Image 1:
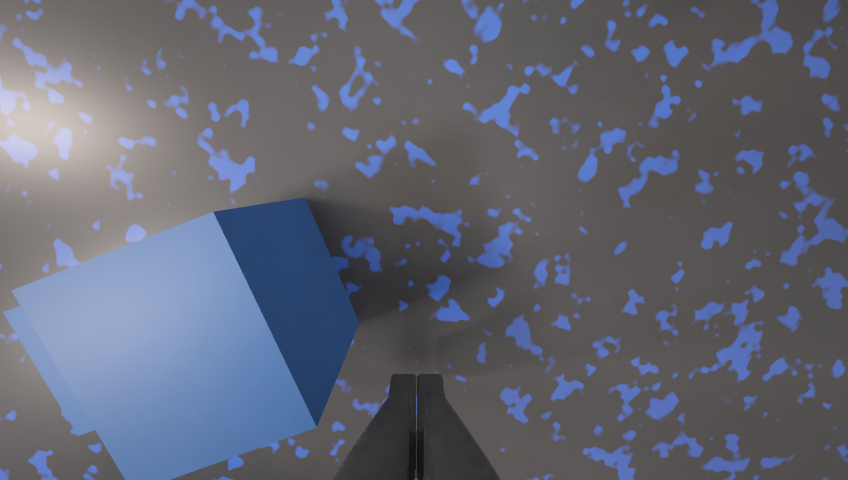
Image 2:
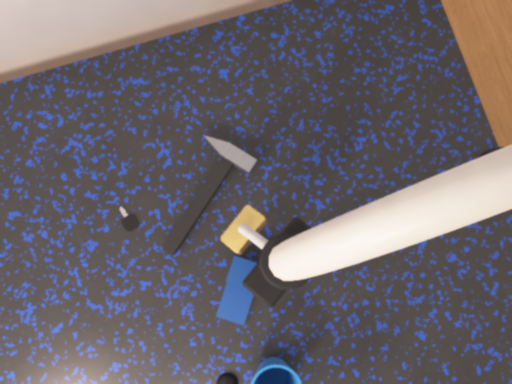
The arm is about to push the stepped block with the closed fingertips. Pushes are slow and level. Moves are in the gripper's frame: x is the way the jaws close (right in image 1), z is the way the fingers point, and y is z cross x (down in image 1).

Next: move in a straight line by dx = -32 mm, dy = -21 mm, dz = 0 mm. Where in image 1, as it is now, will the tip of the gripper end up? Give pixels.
(316, 333)

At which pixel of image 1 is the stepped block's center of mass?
(213, 318)

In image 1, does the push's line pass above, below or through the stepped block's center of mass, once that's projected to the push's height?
Above it

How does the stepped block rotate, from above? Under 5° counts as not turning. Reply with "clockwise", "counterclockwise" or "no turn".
counterclockwise
